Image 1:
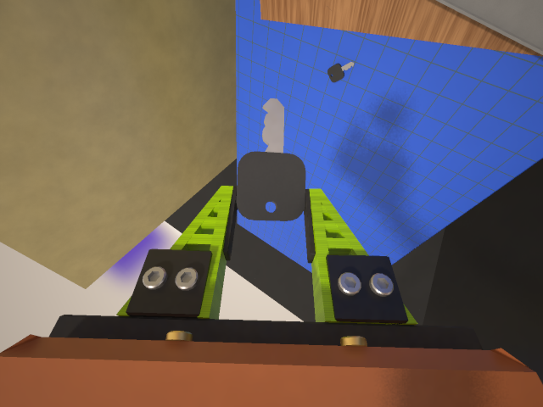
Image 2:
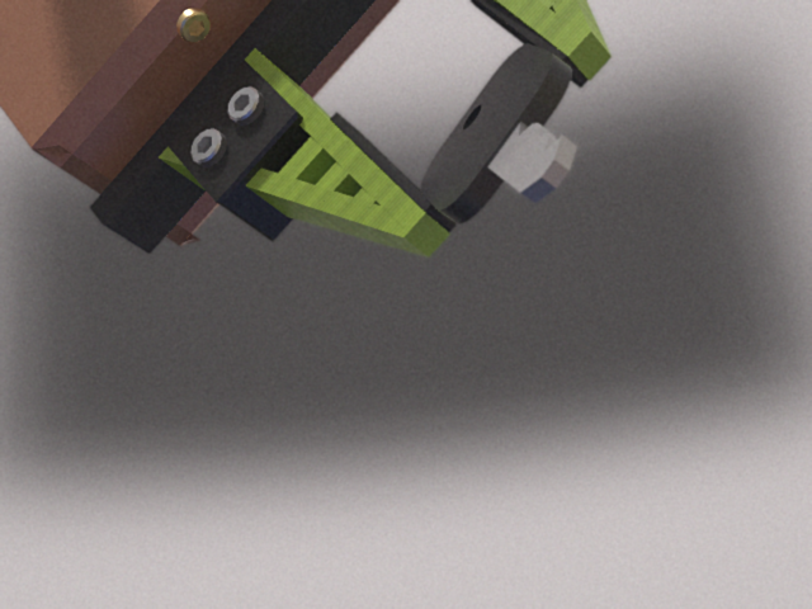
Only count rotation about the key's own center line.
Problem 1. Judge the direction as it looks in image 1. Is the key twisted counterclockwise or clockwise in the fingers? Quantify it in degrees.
6.6° clockwise

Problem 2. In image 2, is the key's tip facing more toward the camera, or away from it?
toward

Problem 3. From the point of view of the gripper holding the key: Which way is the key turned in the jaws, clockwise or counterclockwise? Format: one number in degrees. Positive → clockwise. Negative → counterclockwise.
6.6
